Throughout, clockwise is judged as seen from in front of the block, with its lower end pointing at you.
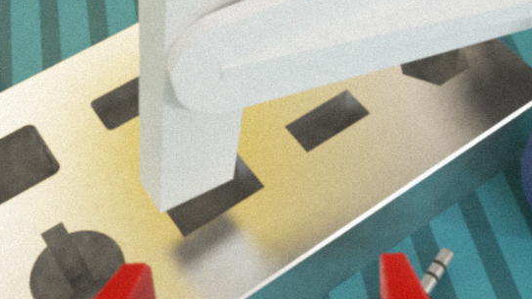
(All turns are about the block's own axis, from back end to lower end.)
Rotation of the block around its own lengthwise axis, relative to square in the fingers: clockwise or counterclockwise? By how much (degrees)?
clockwise, 12 degrees
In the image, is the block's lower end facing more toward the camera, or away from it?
away
